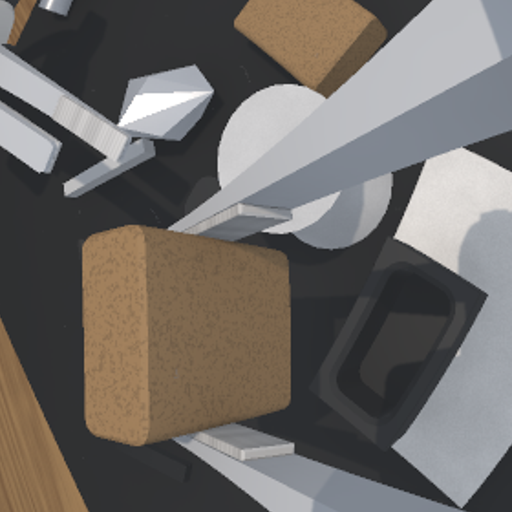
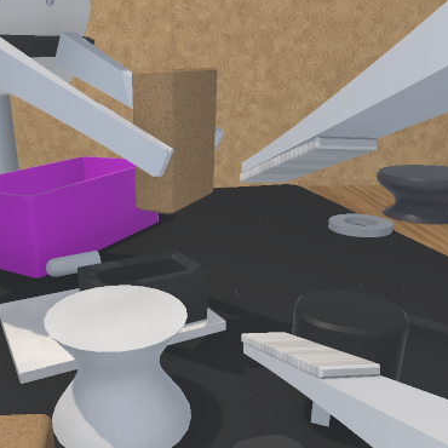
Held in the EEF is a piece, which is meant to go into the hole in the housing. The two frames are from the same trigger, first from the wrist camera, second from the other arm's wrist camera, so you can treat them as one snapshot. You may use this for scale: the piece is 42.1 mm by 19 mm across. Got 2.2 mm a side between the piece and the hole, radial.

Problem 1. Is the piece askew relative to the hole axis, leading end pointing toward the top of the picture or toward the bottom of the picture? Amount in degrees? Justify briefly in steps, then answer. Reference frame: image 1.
Leading end at [262, 330]
50 mm back along its center line: [128, 335]
If it were straight, that would be at [133, 341]
The difference has a component of 7.3 px toward the top of the picture
At about 5.0 px/mm, that's 7.3 / 5.0 = 1.5 mm
Its back end leans asin(1.5 / 50) = 2° that way, so its leading end points toward the bottom of the picture
Answer: 2° down
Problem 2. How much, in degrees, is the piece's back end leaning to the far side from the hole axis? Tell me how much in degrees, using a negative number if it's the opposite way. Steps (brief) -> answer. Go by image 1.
Leading end at [262, 330]
50 mm back along its center line: [128, 335]
If it were straight, that would be at [133, 341]
The difference has a component of 4.3 px to the far side
At about 3.48 px/mm, that's 4.3 / 3.48 = 1.2 mm
Its back end leans asin(1.2 / 50) = 1° that way, so its leading end points to the near side
Answer: 1
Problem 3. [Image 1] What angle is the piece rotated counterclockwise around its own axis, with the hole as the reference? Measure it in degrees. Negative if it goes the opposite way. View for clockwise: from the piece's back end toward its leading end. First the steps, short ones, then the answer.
Across its leading end, its midline runs from [259, 256] to [262, 403]
Matched to the hole, that would run from [294, 264] to [231, 389]
So it's rolled about 33° counterclockwise
Answer: 33
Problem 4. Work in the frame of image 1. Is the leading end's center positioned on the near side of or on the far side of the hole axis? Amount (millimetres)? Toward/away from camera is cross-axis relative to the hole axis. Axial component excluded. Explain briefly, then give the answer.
Image 1: leading end at [262, 330], hole at [390, 345]
Image 2: leading end at [176, 200], hole at [141, 268]
Let g be the gap along the axis, d the offset away from image 1's camera, and s the offset downward in image 1
s ≈ -10.1 mm
In image 1 it looks 33.1 mm out along the axis: 0.28 g + 0.95 d + 0.1 s = 33.1
In image 2 it looks 29.8 mm out along the axis: 0.93 g - 0.16 d + 0.33 s = 29.8
Solving: g = 39.8 mm, d = 24.2 mm
Answer: 24.2 mm to the far side
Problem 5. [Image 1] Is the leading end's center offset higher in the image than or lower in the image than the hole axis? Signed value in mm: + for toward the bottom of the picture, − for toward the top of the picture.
-10.1
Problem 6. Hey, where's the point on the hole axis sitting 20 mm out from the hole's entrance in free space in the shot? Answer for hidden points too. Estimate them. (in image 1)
[371, 350]
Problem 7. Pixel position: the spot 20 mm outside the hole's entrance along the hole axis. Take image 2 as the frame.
[139, 231]
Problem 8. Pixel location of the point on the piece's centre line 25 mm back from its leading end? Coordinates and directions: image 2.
[176, 143]
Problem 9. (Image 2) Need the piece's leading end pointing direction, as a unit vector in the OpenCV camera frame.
[0.03, 0.93, 0.37]
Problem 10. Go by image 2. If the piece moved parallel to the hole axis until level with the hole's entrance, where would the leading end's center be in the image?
[177, 281]
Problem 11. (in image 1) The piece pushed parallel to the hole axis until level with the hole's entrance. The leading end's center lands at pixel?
[320, 325]
